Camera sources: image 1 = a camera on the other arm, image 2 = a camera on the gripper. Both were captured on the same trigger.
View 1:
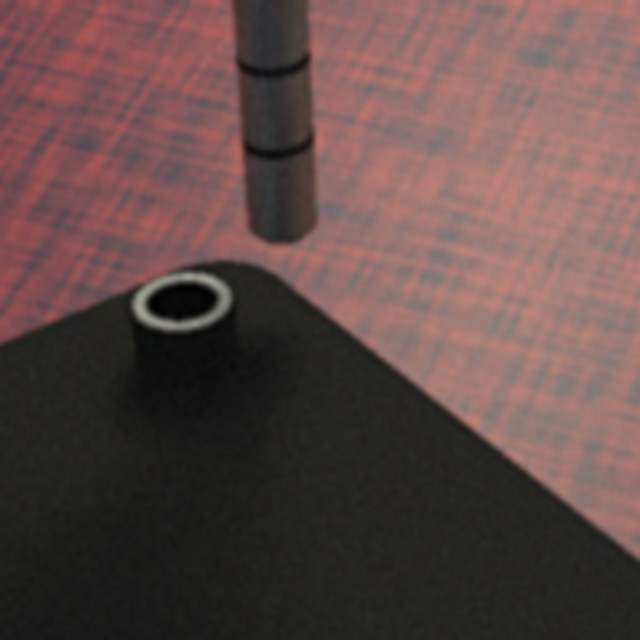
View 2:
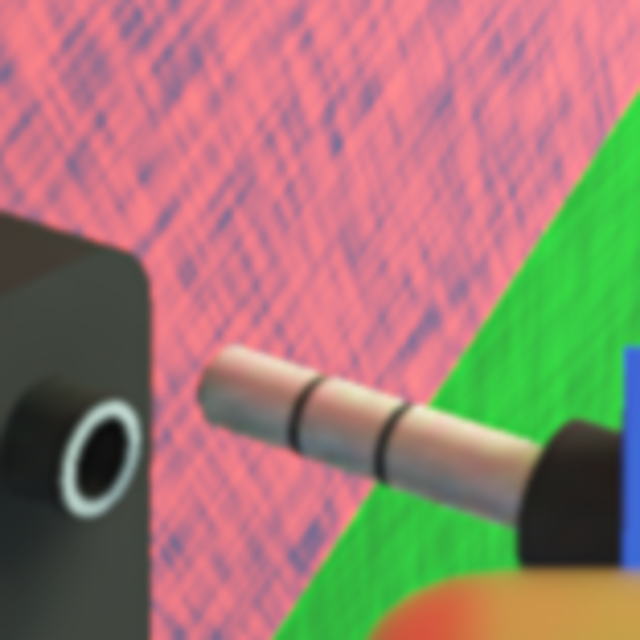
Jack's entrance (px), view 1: (182, 301)
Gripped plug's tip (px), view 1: (283, 232)
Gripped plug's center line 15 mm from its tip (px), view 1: (274, 76)
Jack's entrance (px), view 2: (101, 458)
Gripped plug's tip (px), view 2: (214, 383)
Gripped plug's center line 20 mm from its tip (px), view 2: (437, 457)
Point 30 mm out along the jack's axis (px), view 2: (452, 584)
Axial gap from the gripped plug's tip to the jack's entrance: 0.13 cm
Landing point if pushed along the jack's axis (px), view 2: (200, 378)
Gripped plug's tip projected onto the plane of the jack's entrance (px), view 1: (283, 244)
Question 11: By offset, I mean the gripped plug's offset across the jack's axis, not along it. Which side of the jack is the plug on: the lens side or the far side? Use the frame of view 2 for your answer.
the far side
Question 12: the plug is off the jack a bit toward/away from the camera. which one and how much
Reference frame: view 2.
away, 9.1 mm
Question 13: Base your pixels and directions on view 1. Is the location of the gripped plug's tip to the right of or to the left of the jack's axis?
Right
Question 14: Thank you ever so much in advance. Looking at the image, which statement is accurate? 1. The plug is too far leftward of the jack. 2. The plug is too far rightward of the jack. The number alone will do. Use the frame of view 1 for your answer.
2
